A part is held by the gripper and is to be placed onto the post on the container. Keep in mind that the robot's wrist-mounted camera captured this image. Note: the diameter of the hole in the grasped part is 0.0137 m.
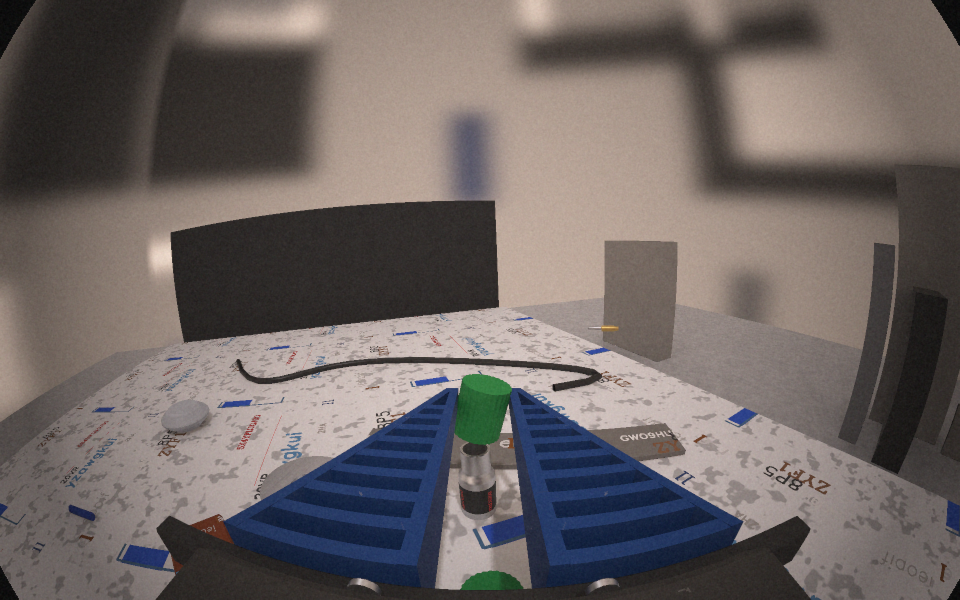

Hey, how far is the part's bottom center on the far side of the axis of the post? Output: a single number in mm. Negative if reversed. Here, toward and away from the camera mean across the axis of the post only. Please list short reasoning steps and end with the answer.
Bottom at [475, 431], post at [474, 448]
Gap along the axis ≈ 8.8 mm
Pushed straight on, it lands at [476, 449]
Its miss has a component of 0.8 px closer to the camera
Scale that way ≈ 1.34 px/mm
Offset = 0.8 / 1.34 = 0.6 mm
So: -0.6
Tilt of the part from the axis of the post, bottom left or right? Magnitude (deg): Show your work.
Bottom at [475, 431]
20 mm back along its center line: [486, 387]
If it were straight, that would be at [473, 386]
The difference has a component of 13.3 px right
At about 2.64 px/mm, that's 13.3 / 2.64 = 5.0 mm
Its back end leans asin(5.0 / 20) = 14° that way, so its bottom points left
So: 14° left
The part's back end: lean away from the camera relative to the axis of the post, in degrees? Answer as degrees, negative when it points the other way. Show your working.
If it were straight, the part would be seen about 58° from end-on
It's seen about 60° from end-on
Its back end leans 60 - 58 = 2° farther from the camera, so its bottom points closer to the camera
So: 2
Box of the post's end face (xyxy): [459, 440, 490, 457]
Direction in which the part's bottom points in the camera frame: [-0.21, 0.96, 0.17]
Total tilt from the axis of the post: 15°
